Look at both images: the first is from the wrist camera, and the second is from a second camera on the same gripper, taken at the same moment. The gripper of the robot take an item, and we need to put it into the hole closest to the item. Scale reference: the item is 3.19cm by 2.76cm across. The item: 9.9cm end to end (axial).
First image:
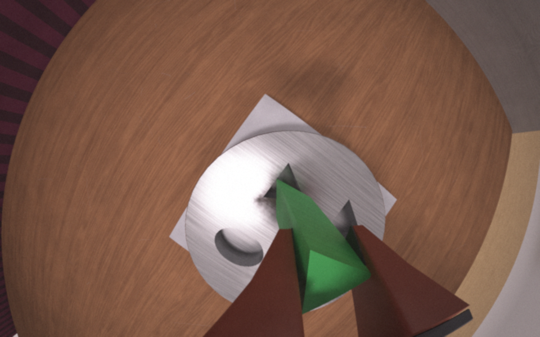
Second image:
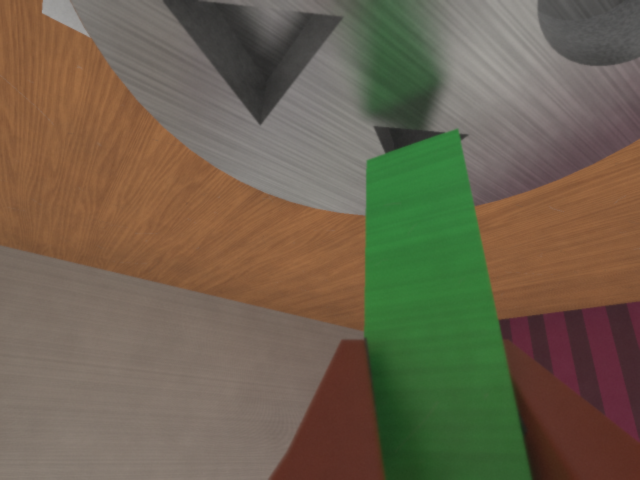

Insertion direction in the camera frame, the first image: [-0.01, -0.10, 0.99]
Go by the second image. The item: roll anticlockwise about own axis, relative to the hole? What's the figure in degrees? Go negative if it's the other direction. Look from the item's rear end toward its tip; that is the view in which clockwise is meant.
36
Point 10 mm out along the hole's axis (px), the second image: (416, 170)
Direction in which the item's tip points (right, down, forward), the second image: [0.07, -0.81, 0.58]
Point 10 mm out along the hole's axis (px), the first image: (286, 189)
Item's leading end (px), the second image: (418, 163)
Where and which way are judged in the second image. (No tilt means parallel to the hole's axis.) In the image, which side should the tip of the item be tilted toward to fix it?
Left
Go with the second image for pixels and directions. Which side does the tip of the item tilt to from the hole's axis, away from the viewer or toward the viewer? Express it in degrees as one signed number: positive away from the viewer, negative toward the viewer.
5
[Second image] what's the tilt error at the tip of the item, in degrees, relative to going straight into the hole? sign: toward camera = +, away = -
-5°
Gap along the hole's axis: 0.0121 m
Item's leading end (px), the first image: (288, 198)
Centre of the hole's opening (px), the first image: (285, 187)
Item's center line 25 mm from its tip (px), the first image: (293, 209)
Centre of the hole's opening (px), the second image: (413, 150)
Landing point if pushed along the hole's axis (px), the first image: (286, 194)
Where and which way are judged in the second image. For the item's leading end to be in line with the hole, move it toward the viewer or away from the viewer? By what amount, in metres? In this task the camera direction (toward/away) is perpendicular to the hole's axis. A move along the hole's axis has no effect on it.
Away, 0.0064 m
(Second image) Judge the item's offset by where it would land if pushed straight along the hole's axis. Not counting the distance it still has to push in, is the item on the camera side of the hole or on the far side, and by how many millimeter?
On the camera side, 6.4 mm.
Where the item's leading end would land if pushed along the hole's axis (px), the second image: (414, 138)
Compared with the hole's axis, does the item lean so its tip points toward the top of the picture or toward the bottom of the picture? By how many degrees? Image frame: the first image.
Up, 4°
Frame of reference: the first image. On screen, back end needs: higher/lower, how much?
Higher, 4°
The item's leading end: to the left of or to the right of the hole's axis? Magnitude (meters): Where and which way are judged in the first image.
Right, 0.0008 m
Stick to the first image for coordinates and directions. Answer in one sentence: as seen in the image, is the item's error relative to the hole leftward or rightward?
Its error is rightward.
